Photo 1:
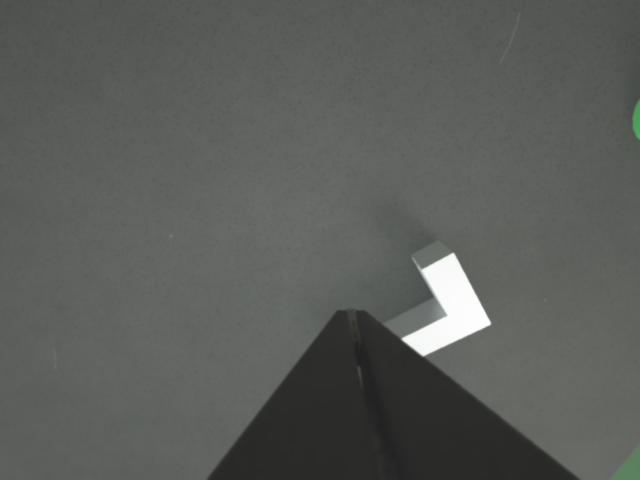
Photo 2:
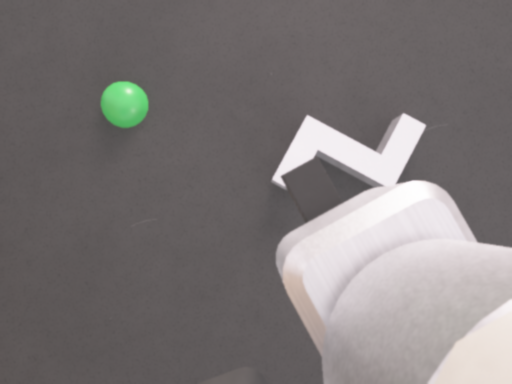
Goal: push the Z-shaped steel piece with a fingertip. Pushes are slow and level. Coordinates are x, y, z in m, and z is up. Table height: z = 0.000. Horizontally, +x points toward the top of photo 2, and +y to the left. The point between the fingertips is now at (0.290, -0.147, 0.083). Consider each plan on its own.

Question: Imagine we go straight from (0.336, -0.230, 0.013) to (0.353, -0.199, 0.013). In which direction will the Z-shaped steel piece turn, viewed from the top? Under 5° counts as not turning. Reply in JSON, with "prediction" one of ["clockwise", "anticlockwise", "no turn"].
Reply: {"prediction": "no turn"}

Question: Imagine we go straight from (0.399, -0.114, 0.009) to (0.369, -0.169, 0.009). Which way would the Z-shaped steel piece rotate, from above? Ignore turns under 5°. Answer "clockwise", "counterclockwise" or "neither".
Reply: neither

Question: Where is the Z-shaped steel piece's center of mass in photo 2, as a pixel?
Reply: (345, 154)

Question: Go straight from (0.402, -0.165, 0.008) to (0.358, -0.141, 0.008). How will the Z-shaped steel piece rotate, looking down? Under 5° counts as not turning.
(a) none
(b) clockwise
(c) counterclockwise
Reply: c

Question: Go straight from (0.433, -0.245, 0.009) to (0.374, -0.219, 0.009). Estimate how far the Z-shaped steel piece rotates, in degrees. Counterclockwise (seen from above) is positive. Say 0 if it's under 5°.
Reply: -16

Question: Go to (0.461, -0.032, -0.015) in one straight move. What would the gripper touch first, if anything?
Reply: The table

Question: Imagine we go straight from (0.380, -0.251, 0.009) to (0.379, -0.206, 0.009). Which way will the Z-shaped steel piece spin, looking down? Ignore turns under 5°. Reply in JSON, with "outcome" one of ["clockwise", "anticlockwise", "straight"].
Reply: {"outcome": "anticlockwise"}

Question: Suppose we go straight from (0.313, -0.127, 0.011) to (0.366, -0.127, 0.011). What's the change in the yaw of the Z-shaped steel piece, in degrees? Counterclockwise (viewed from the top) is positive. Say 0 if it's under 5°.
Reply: -25

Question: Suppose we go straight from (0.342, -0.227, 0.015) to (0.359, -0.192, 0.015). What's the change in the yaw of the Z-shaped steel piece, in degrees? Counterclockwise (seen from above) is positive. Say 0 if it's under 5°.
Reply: 0

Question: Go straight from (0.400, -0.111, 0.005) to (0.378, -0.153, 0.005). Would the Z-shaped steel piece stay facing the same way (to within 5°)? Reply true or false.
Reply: true
